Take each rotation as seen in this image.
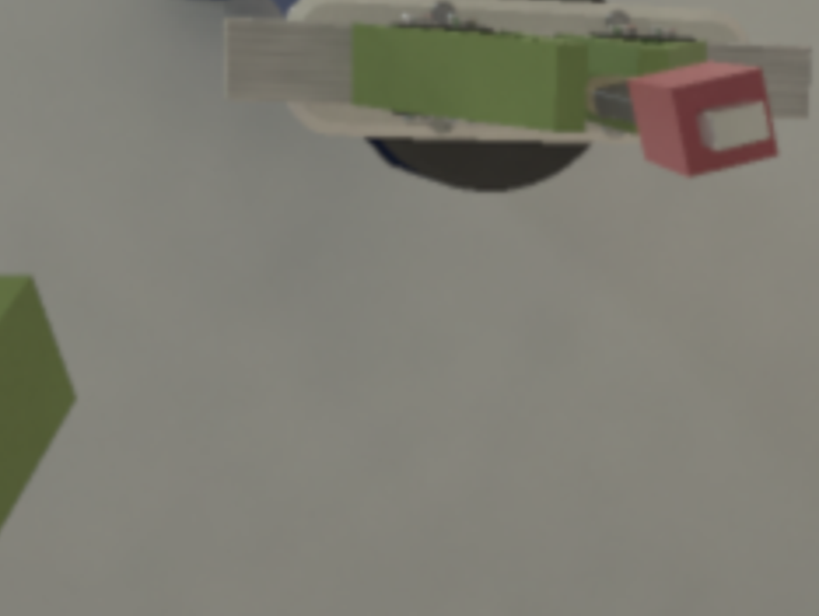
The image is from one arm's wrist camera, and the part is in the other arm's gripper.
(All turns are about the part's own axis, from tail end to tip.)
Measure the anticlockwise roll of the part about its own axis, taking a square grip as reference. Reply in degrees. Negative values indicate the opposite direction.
15

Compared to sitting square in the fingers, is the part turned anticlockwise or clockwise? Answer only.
anticlockwise
